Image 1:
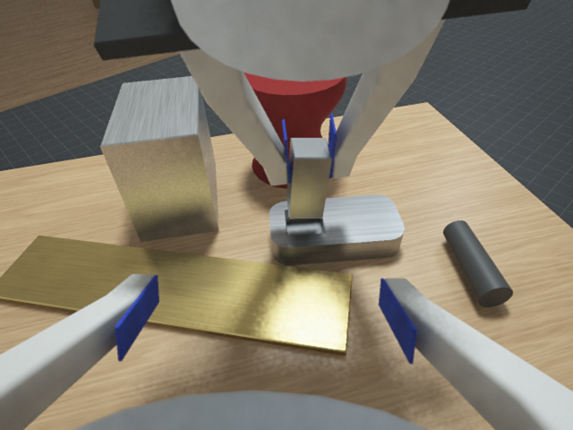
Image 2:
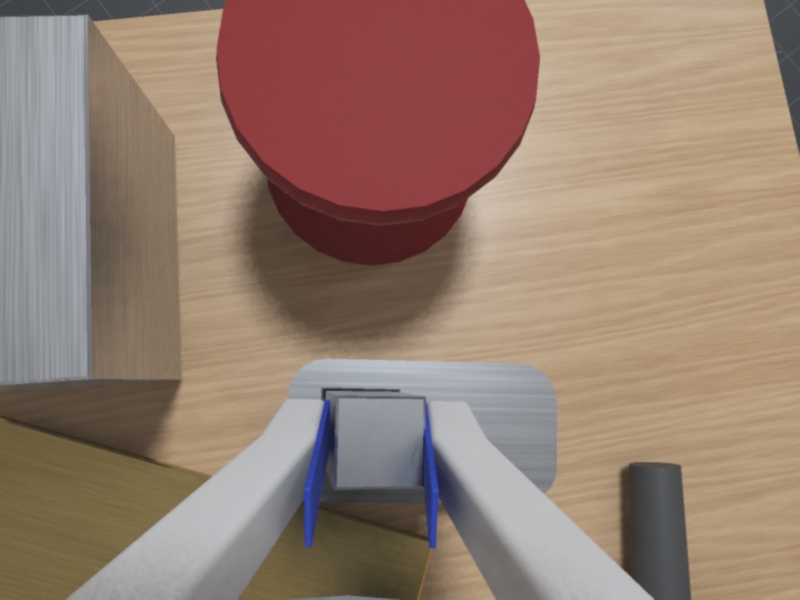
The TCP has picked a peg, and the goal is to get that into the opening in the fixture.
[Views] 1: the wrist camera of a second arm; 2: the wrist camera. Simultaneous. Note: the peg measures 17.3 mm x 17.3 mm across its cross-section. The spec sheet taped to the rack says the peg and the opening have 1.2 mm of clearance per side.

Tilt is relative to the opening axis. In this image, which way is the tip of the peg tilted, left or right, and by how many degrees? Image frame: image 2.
Left, 5 degrees

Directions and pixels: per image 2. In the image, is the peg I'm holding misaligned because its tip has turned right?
No

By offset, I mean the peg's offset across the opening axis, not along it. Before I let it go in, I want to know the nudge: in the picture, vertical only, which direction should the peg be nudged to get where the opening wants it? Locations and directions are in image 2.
Down
